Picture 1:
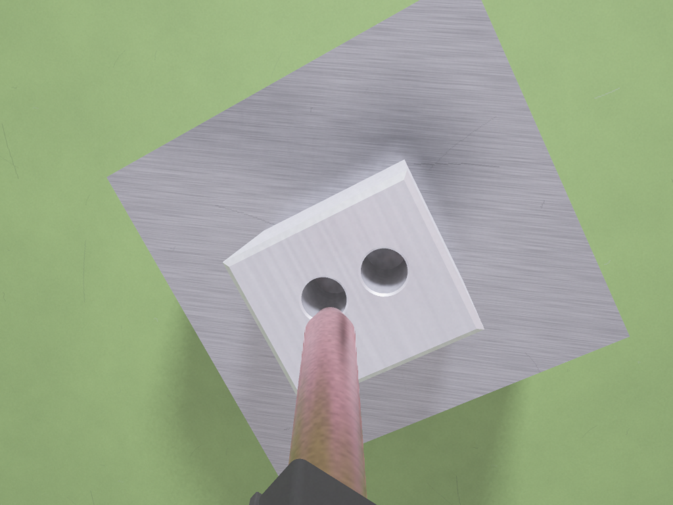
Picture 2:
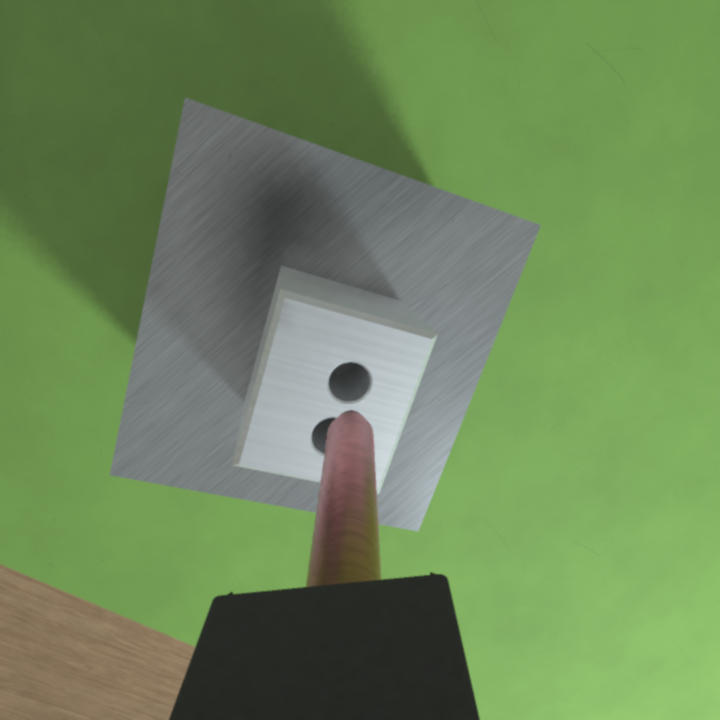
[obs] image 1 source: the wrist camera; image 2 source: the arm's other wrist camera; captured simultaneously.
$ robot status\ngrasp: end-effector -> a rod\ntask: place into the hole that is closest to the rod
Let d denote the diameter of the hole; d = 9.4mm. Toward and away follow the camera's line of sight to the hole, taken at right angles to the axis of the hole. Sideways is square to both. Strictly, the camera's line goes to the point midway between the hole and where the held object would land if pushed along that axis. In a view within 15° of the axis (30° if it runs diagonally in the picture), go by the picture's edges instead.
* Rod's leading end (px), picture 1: [330, 321]
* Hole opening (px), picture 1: [323, 299]
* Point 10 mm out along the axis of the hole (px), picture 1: [316, 316]
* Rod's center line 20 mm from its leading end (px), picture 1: [328, 383]
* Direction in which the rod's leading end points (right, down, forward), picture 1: [0.00, -0.32, 0.95]
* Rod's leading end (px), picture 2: [351, 422]
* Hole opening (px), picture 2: [349, 382]
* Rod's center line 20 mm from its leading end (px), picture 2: [348, 478]
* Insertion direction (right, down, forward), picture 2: [-0.15, -0.31, 0.94]
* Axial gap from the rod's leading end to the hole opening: 14.6 mm
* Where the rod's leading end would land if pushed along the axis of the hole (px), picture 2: [342, 394]
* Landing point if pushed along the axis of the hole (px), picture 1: [338, 296]
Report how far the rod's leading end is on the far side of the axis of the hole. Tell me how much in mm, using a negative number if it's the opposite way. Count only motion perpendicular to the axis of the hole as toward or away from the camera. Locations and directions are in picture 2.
+2.2
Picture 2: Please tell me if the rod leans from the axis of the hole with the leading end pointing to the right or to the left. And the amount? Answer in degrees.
Right, 8°
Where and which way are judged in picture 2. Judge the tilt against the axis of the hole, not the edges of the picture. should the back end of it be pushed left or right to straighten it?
right
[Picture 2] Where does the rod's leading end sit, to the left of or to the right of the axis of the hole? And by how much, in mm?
Left, 2.3 mm
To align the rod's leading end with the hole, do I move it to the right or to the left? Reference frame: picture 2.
Right
